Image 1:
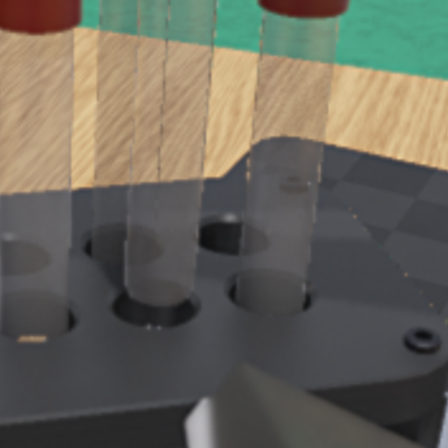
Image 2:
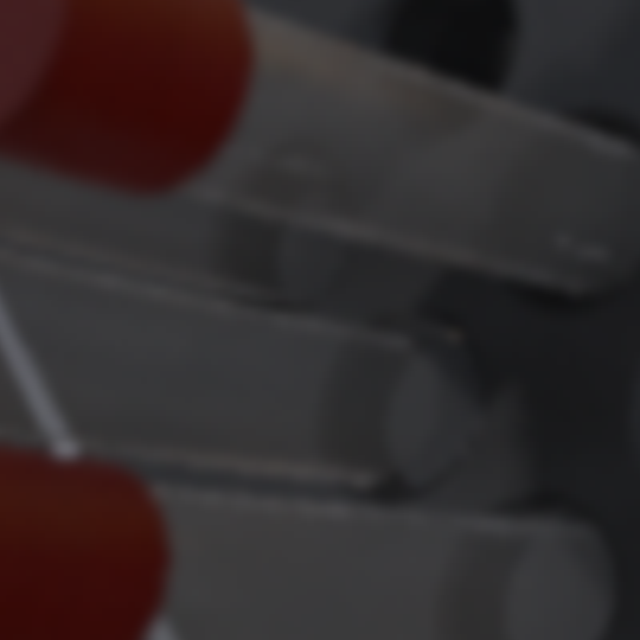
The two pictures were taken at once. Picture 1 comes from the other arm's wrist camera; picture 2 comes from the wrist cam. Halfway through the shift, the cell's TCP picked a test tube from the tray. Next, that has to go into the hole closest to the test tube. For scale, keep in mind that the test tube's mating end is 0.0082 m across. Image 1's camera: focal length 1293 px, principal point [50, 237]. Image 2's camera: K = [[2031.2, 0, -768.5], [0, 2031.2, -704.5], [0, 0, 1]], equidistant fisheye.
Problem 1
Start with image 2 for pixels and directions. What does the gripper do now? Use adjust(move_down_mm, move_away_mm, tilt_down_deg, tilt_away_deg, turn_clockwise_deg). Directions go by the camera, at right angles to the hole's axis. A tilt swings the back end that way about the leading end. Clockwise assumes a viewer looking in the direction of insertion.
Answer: adjust(-0.4, 0.3, 0, 0, 0)
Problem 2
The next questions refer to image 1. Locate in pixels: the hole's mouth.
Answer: [153, 302]
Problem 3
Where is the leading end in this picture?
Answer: [158, 289]
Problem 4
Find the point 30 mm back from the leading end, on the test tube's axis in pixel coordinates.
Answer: [174, 51]
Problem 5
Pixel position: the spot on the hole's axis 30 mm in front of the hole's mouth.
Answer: [167, 66]
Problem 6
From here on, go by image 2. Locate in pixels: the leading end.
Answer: [383, 410]
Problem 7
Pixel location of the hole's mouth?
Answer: [398, 405]
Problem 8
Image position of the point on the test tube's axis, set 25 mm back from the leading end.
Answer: [93, 361]
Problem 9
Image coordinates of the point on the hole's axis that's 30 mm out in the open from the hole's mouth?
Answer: [44, 342]
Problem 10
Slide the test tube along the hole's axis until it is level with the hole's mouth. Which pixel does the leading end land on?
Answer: [400, 412]
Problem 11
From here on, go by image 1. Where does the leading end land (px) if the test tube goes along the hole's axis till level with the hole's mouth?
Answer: [157, 302]
